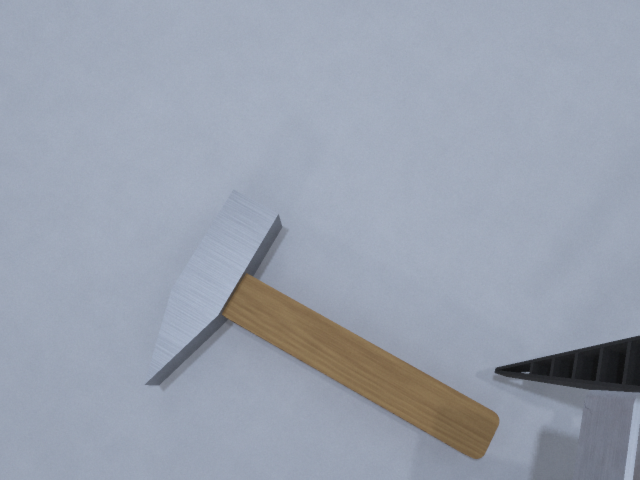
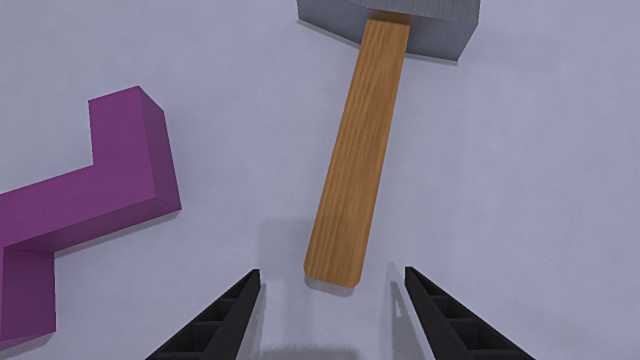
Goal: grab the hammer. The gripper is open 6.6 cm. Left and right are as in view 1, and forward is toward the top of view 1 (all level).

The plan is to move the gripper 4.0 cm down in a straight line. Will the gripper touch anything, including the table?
Yes
